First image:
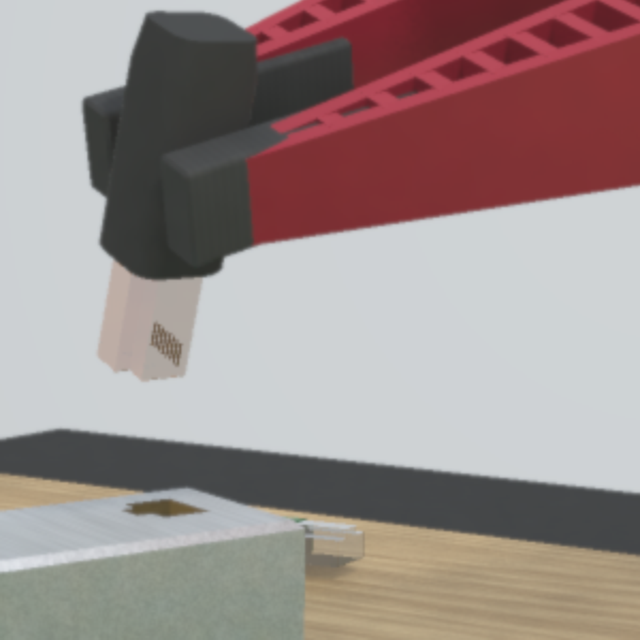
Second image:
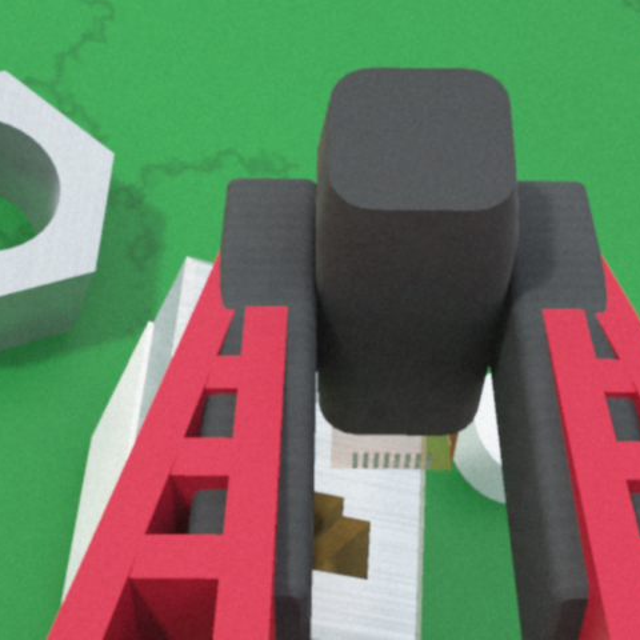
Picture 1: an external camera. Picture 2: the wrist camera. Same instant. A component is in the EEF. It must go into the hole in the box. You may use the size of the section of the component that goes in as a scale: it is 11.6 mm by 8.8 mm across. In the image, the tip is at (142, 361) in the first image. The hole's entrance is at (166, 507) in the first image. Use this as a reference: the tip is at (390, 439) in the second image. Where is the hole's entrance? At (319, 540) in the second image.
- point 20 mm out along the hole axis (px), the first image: (167, 361)
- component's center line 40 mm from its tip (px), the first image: (191, 82)
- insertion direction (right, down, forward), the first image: [-0.01, 1.00, 0.02]
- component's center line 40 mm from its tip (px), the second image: (414, 203)
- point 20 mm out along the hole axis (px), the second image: (387, 476)
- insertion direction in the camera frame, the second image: [-0.34, 0.49, 0.80]
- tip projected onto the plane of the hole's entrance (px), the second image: (321, 508)
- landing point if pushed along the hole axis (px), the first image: (141, 511)

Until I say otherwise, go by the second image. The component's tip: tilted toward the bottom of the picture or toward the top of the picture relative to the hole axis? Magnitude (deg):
down, 1.1°

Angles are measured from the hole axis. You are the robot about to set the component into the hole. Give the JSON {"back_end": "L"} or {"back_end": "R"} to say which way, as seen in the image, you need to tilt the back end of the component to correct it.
{"back_end": "R"}

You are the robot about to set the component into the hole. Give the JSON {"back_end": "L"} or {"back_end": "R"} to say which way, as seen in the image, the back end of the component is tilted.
{"back_end": "L"}

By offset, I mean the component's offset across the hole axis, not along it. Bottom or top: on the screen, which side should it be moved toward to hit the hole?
bottom

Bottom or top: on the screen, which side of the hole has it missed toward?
top

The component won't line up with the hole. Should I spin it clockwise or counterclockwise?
Spin it 3.4° clockwise.

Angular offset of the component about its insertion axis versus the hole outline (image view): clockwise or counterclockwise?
counterclockwise
